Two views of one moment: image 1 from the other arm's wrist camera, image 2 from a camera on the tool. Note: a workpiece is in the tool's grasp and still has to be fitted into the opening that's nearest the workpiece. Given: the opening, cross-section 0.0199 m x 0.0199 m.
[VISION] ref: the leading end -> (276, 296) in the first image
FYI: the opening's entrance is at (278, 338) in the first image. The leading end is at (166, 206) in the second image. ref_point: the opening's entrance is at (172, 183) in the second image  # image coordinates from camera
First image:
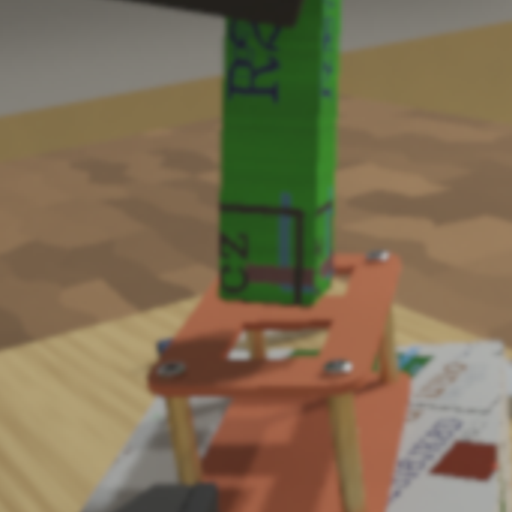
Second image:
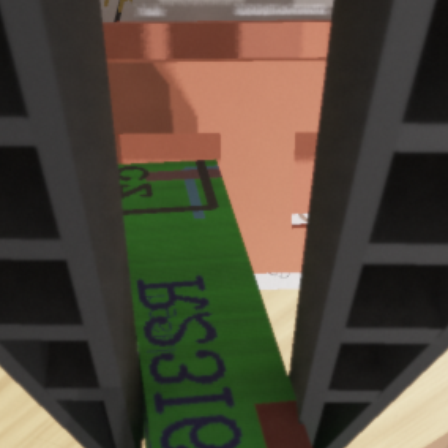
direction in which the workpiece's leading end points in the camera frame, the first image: [-0.04, 1.00, 0.00]
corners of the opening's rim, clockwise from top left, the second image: (118, 134), (220, 133), (221, 229), (127, 230)
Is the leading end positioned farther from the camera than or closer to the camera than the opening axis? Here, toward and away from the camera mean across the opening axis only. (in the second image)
farther
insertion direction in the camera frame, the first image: [0.08, 0.99, 0.14]
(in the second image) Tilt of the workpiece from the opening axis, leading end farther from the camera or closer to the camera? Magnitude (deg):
closer, 5 degrees
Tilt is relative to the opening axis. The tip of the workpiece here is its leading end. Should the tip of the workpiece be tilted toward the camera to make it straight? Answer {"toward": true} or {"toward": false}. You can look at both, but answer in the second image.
{"toward": false}
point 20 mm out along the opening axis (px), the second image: (167, 224)
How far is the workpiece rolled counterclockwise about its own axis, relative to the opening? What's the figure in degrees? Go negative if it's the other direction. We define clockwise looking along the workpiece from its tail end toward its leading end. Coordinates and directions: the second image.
-1
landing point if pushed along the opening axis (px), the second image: (168, 188)
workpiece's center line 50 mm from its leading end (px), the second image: (201, 370)
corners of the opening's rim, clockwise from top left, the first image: (242, 321), (333, 319), (318, 356), (219, 358)
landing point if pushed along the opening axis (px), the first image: (282, 339)
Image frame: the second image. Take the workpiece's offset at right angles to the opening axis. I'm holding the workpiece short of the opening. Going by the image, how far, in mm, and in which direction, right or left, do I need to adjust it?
0.6 mm, right
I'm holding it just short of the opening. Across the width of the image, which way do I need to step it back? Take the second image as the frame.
To the right.
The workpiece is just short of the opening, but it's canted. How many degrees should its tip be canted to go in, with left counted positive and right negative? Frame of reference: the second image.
-9°
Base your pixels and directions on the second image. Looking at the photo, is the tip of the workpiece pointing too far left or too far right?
It's pointing too far left.
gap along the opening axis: 9.5 mm
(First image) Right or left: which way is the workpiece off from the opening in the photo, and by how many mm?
Right, 0.7 mm
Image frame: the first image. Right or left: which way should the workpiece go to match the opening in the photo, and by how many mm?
Left, 0.7 mm
